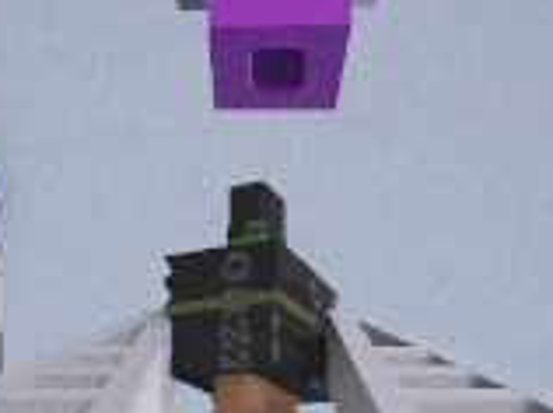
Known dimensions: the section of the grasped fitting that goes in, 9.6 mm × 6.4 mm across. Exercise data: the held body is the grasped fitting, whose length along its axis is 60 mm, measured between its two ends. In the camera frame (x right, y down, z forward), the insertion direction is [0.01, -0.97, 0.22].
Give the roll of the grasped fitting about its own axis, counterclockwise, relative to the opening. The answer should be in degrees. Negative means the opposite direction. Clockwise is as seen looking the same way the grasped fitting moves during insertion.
24
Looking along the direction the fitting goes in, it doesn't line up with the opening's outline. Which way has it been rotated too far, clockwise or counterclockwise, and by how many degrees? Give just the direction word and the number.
counterclockwise 24
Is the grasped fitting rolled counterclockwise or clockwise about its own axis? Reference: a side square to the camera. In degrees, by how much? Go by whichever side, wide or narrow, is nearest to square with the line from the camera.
23 deg counterclockwise
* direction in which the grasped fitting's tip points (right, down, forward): [0.01, -0.97, 0.25]
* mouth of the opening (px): (277, 71)
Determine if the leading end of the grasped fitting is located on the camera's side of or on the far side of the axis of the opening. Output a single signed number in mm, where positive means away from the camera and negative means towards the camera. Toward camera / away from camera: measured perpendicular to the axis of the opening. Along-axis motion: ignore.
6.8
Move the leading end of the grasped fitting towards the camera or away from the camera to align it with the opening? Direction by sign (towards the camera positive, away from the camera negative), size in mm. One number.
6.8
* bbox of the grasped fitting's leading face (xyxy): [227, 180, 286, 211]
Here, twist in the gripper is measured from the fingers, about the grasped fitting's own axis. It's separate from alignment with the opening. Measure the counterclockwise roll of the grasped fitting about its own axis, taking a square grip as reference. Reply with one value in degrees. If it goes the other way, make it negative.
24
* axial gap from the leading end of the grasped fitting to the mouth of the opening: 17.1 mm
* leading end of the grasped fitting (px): (257, 196)
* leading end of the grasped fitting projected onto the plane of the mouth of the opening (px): (257, 95)
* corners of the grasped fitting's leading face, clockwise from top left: (227, 187), (264, 180), (286, 204), (251, 211)
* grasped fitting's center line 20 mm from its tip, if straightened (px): (257, 321)
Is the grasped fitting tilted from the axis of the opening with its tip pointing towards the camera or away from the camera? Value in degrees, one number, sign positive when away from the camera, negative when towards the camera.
2
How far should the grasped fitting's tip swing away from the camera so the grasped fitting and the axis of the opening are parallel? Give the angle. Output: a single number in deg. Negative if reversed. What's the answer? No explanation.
-2
